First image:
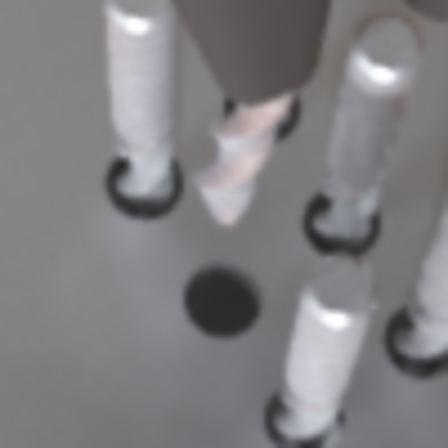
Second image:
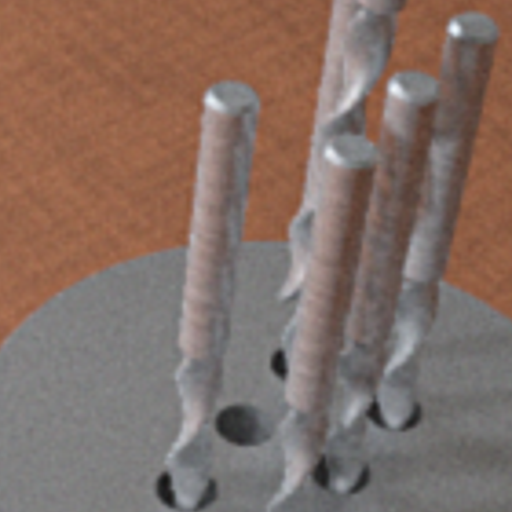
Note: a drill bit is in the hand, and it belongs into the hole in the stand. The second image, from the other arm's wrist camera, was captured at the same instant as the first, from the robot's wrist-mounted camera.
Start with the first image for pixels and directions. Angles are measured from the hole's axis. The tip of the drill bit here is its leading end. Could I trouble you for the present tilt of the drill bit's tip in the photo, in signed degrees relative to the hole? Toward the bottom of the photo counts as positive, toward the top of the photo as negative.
+3°
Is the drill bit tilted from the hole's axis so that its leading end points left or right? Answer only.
left
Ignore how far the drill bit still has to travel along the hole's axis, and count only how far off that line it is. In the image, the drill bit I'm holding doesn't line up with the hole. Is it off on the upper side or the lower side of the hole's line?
upper
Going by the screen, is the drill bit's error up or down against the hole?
The error is up on the screen.
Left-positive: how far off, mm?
0.7 mm
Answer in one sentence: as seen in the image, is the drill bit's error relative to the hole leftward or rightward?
Its error is leftward.
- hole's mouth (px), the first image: [223, 299]
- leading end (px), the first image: [218, 197]
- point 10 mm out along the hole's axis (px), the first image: [225, 272]
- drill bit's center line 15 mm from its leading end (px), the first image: [242, 136]
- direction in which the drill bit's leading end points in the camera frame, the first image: [-0.10, 0.38, 0.92]
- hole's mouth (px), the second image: [244, 425]
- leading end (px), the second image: [295, 289]
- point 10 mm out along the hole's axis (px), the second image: [254, 356]
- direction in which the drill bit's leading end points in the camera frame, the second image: [-0.21, 0.61, 0.77]
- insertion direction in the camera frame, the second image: [-0.12, 0.66, 0.74]
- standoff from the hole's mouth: 17.3 mm
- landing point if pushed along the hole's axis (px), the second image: [276, 411]
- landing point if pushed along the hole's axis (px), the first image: [214, 249]
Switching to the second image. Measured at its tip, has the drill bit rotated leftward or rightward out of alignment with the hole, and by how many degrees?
Leftward, 5°
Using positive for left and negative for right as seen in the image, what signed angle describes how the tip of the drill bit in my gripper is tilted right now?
5°
